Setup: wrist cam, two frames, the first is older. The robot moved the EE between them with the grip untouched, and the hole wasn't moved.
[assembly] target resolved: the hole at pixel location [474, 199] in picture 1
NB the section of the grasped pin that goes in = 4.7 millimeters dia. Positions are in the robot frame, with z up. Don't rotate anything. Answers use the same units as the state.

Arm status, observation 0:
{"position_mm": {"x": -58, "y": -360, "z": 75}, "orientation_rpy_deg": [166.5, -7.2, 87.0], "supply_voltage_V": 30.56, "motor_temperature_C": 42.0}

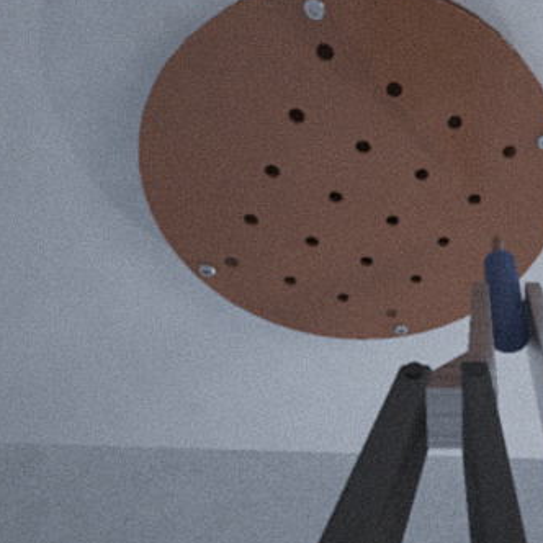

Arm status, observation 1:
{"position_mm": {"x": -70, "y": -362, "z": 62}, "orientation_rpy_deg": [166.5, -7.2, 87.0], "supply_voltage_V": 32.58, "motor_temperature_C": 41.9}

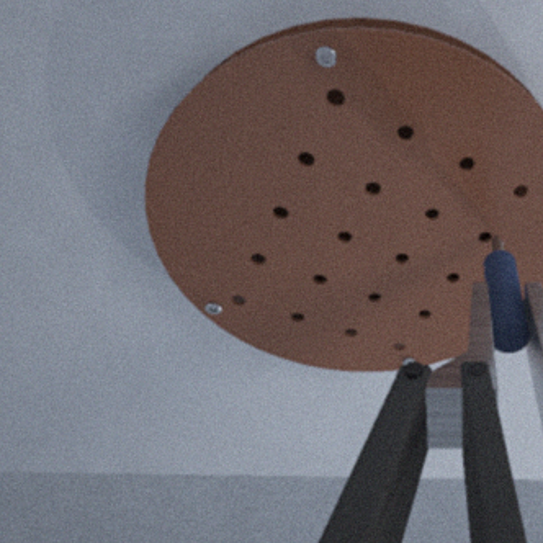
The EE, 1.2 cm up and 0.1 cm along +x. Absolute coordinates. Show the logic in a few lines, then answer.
Now at {"x": -70, "y": -362, "z": 62}
Move by {"x": 1, "y": 0, "z": 12}
x: -70 + 1 = -69
y: -362 + 0 = -362
z: 62 + 12 = 74
Final answer: {"x": -69, "y": -362, "z": 74}
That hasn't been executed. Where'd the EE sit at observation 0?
{"x": -58, "y": -360, "z": 75}
